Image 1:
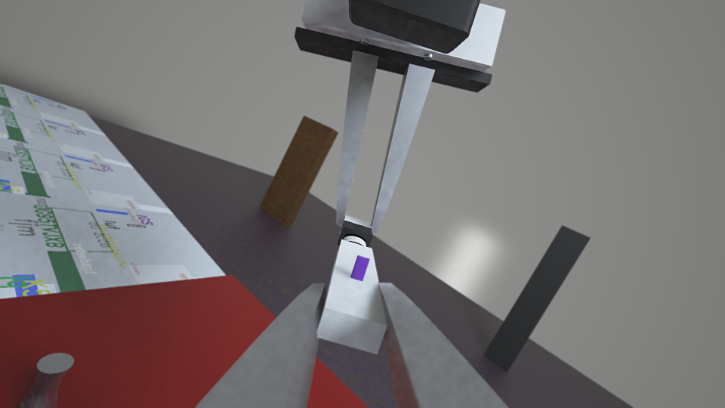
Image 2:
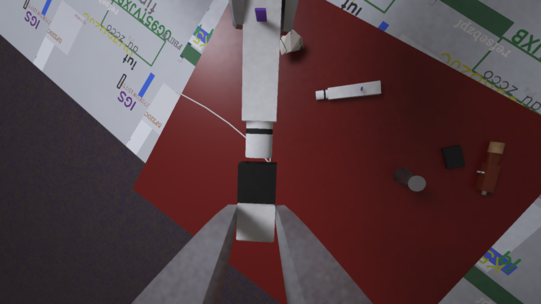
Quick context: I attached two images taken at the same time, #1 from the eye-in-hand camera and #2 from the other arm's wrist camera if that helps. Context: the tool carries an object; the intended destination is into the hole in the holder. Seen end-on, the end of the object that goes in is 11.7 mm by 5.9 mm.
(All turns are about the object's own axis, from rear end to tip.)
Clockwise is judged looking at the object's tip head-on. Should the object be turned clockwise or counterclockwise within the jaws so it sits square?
Clockwise
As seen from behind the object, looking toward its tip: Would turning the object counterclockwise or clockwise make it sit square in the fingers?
Counterclockwise
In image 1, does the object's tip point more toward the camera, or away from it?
Away
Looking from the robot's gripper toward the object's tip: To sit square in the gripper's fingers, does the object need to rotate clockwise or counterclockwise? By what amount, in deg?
17.1° counterclockwise
